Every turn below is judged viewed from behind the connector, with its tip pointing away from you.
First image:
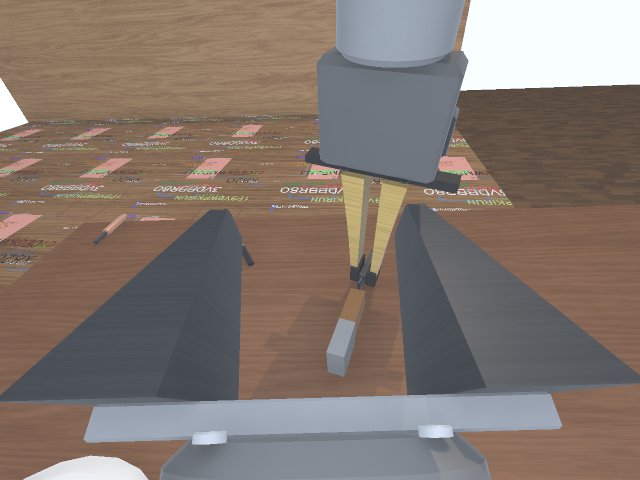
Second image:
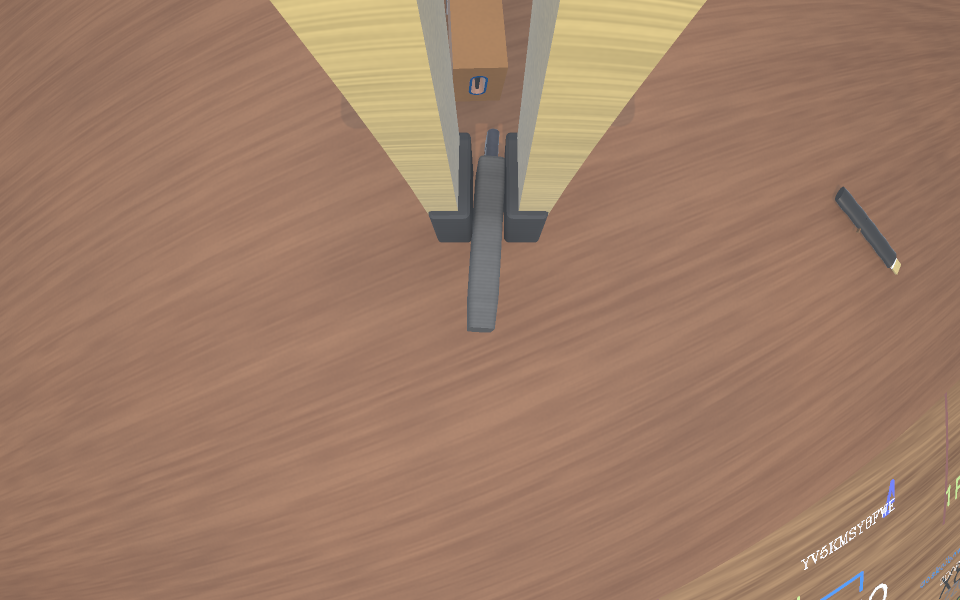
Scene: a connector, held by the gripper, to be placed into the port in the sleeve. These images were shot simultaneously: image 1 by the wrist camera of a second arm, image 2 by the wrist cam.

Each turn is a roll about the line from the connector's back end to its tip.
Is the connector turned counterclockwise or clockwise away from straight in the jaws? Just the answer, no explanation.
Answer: clockwise
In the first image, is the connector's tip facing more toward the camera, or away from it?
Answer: toward
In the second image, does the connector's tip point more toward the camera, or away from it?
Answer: away
